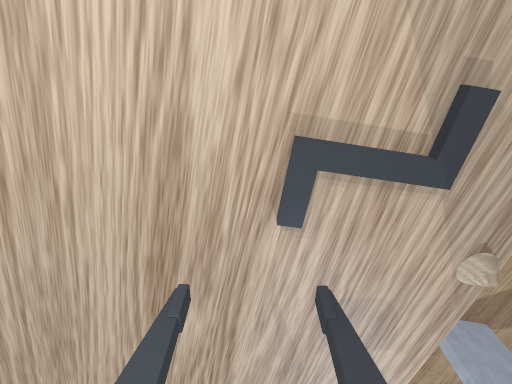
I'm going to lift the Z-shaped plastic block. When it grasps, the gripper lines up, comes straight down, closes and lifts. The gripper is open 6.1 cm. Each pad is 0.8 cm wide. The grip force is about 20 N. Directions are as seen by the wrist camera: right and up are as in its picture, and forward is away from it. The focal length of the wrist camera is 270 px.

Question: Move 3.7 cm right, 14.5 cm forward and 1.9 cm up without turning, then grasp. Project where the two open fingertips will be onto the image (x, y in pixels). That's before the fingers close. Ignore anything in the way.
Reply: (261, 220) and (320, 221)

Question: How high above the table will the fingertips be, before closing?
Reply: 0.9 cm

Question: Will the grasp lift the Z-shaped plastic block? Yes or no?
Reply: Yes

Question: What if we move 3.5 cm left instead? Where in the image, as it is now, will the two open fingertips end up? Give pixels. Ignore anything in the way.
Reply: (119, 291) and (244, 293)

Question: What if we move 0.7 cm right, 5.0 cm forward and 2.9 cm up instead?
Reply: (218, 220) and (309, 221)

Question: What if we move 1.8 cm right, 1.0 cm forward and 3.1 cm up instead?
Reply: (230, 225) and (346, 226)

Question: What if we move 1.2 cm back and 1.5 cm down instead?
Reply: (183, 336) and (321, 337)

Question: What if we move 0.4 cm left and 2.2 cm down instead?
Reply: (182, 337) and (307, 339)

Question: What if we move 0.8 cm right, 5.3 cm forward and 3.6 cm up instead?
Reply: (221, 209) and (310, 210)

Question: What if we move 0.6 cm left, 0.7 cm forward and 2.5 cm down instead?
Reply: (181, 336) and (301, 337)

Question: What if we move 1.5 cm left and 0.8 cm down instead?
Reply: (160, 308) and (285, 309)
